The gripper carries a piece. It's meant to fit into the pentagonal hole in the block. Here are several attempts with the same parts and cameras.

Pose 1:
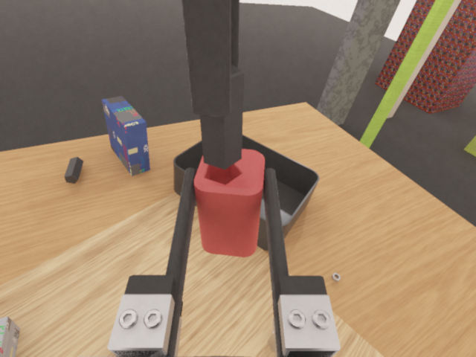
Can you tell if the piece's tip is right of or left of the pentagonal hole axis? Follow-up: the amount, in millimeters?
0 mm

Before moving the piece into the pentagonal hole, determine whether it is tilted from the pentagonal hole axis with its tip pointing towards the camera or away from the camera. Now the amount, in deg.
0°

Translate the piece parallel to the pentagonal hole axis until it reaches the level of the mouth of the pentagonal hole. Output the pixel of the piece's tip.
(222, 171)

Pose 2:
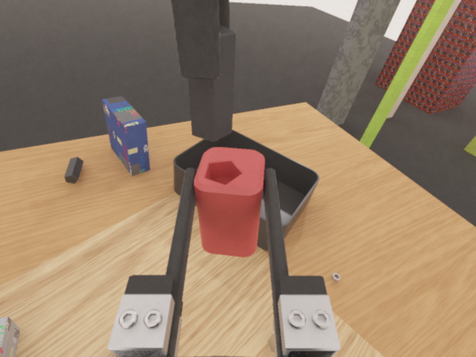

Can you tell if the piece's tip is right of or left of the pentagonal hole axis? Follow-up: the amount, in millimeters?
Left, 5 mm

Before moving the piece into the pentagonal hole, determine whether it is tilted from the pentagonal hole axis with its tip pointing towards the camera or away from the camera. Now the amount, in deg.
Towards, 1°

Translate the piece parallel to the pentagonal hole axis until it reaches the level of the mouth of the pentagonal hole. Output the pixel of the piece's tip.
(213, 166)

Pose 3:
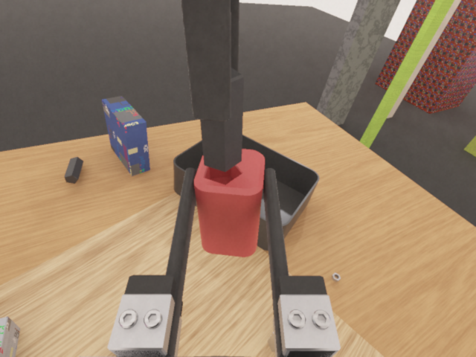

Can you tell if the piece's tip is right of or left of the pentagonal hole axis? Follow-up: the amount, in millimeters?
0 mm

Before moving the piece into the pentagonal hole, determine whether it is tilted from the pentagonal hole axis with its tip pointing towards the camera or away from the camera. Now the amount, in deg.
0°

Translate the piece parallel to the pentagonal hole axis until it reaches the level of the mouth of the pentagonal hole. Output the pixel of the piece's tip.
(222, 171)

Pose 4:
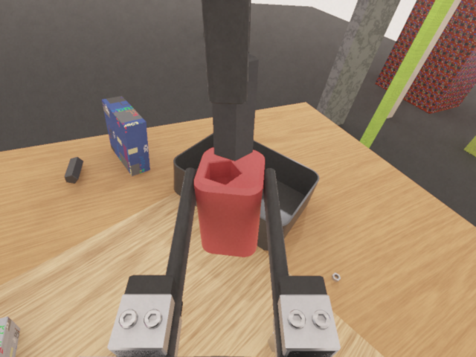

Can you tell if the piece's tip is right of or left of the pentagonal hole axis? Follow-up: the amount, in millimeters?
Right, 5 mm

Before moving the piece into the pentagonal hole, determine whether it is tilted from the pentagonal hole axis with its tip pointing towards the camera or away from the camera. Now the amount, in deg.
Towards, 5°

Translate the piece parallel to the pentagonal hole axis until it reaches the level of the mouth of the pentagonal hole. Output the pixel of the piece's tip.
(232, 170)

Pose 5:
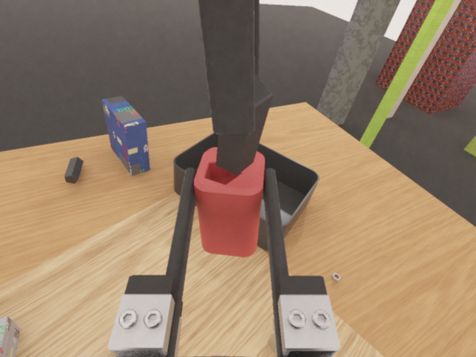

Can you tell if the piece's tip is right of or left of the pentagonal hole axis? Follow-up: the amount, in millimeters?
Right, 6 mm

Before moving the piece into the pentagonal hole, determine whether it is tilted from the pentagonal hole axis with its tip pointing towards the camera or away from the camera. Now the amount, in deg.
Away, 17°

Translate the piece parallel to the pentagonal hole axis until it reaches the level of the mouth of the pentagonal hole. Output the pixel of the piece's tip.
(233, 173)
